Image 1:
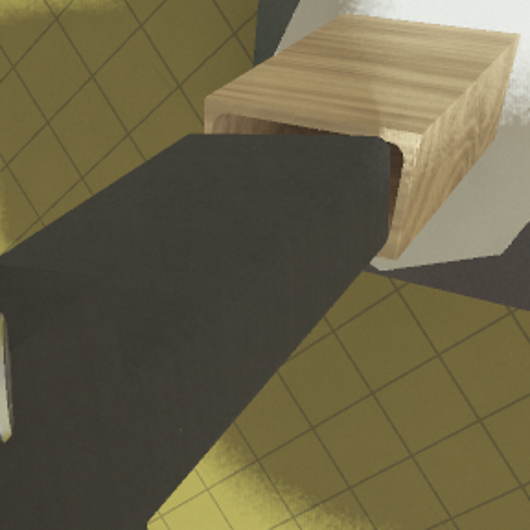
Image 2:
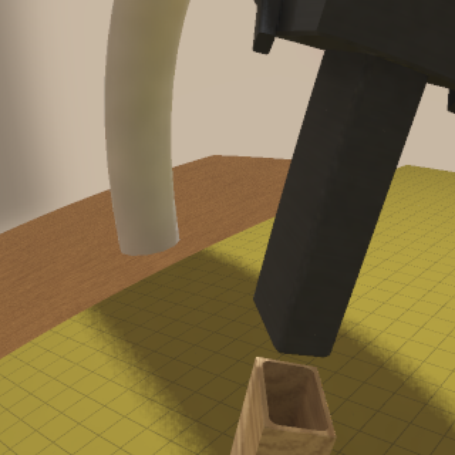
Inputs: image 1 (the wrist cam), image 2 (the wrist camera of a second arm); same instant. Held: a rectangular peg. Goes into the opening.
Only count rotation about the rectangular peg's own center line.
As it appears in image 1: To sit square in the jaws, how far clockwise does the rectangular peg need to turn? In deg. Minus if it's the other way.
9
